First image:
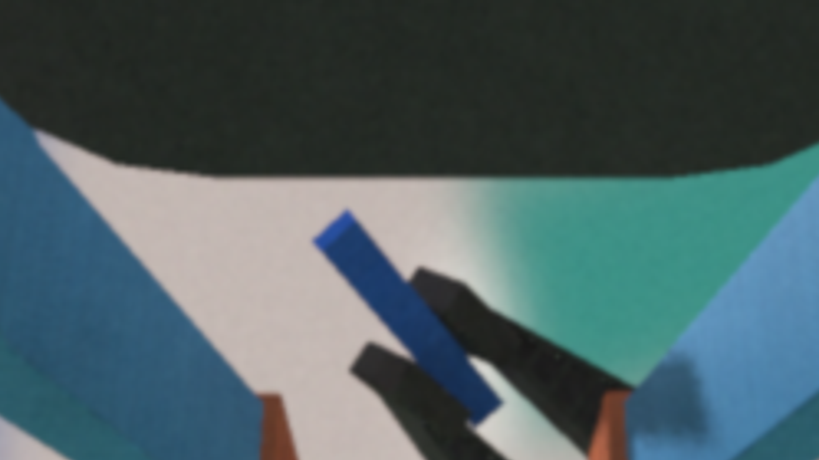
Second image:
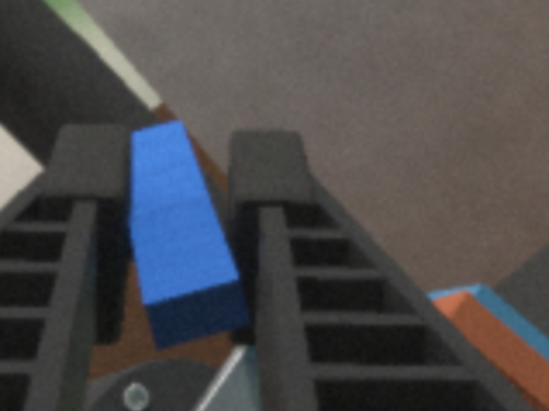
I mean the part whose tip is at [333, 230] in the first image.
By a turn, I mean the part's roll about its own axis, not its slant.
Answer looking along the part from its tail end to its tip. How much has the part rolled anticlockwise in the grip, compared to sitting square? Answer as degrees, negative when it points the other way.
16

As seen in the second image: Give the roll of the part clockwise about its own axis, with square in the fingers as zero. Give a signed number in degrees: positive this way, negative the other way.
-16

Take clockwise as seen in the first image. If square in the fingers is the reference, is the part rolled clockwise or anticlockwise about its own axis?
Clockwise

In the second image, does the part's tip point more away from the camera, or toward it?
Away
